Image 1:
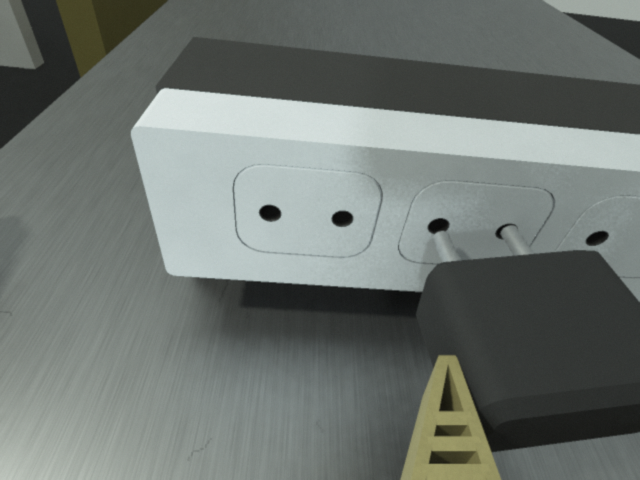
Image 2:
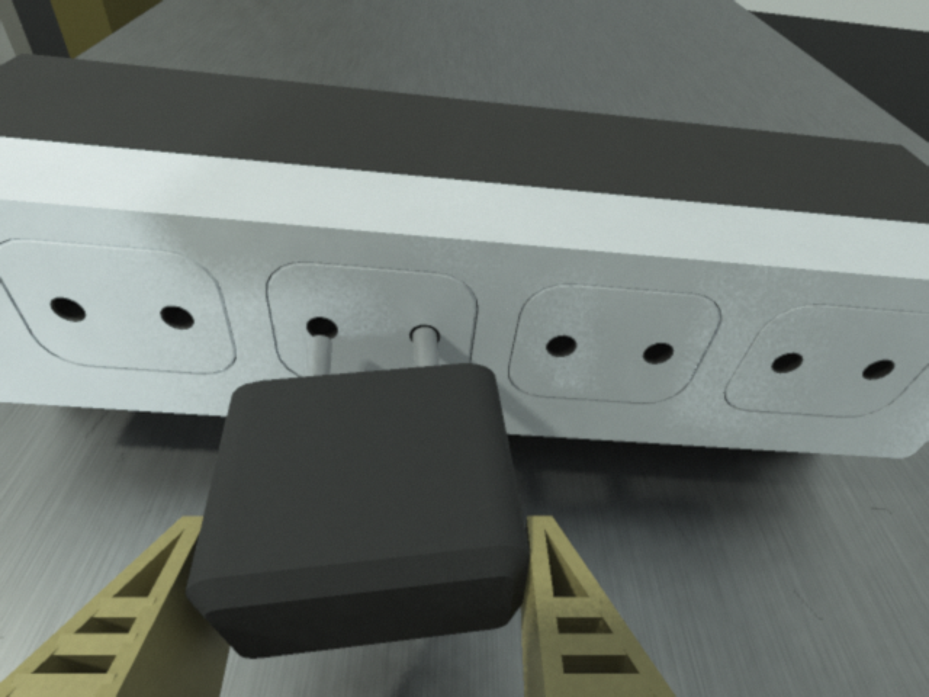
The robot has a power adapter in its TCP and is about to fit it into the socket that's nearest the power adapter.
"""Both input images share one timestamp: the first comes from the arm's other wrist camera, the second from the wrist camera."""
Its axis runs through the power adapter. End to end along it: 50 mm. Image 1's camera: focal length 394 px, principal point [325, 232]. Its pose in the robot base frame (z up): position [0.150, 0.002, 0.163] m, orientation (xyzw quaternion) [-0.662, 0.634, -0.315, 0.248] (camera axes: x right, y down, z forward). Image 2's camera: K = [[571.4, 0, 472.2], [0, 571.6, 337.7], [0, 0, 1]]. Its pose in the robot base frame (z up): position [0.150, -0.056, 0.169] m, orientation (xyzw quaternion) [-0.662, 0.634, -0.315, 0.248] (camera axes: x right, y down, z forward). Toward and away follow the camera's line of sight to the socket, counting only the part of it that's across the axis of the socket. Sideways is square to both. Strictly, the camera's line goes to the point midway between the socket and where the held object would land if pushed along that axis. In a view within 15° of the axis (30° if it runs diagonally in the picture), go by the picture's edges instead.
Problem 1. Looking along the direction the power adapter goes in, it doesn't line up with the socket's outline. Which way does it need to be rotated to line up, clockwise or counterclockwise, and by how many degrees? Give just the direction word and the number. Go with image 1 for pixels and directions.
clockwise 6

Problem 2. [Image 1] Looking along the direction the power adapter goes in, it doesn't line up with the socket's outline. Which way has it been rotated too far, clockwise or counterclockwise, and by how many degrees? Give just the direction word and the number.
counterclockwise 6

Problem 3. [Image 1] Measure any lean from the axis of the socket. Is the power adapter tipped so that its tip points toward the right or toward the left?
Its tip points toward the left.

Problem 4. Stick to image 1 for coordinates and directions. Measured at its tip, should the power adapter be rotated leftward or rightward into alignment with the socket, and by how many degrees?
Rightward, 5°

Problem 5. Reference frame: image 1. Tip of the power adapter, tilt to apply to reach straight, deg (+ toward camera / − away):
-5°

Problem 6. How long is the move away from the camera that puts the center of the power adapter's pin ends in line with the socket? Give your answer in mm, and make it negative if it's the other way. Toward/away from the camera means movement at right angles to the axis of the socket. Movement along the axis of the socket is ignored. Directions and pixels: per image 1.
0.0
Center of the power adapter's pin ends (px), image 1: [474, 232]
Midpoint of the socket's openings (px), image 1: [472, 228]
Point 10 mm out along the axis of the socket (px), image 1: [483, 255]
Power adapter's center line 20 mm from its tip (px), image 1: [507, 293]
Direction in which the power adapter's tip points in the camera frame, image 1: [-0.12, -0.70, 0.70]
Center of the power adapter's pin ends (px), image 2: [372, 338]
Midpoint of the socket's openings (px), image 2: [373, 332]
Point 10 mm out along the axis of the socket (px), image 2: [366, 371]
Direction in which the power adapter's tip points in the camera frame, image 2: [-0.12, -0.70, 0.70]
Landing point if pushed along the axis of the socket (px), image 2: [373, 332]
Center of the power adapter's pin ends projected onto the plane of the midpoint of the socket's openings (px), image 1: [472, 229]

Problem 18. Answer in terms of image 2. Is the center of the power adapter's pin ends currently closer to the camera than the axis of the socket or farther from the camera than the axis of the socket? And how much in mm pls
0.1 mm farther
